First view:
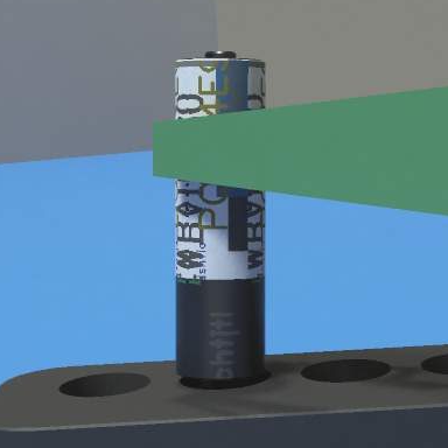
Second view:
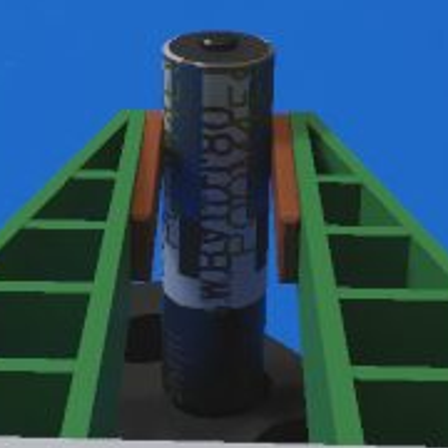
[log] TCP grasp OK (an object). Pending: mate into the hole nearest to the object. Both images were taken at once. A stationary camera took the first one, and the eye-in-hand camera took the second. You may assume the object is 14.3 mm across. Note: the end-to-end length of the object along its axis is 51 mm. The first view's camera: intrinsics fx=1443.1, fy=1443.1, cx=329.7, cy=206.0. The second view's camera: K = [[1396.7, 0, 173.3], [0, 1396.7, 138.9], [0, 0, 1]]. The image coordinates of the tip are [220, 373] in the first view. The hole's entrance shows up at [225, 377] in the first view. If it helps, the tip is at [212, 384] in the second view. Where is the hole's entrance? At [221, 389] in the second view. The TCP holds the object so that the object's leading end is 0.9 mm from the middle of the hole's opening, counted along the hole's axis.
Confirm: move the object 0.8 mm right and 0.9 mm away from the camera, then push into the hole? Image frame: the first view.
No. Tilt the object's rear end 3.8 deg left and 5.2 deg toward the camera, pivoting on its tip. Then make that move, and slide it straight in.
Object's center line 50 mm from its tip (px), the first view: [220, 60]
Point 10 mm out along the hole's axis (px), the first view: [221, 316]
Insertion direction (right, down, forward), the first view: [0.05, 0.99, 0.14]
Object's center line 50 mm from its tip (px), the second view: [218, 46]
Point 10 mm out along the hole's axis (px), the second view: [214, 327]
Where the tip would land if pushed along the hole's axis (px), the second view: [213, 389]
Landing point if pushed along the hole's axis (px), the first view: [220, 379]
